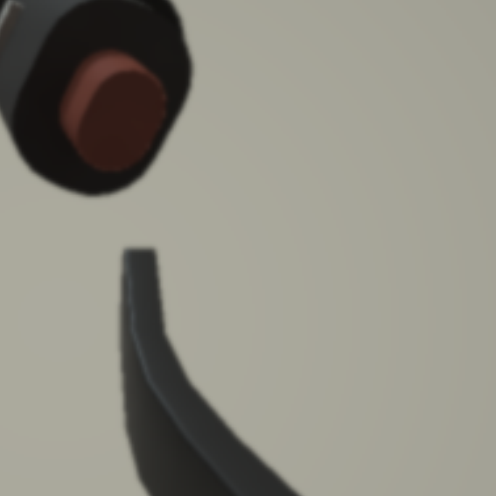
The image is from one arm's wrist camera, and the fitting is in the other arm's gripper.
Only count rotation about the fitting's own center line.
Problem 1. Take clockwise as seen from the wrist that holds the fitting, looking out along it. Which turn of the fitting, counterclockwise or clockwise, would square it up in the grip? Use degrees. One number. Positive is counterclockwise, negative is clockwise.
4
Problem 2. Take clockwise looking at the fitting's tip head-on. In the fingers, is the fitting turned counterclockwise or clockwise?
Counterclockwise
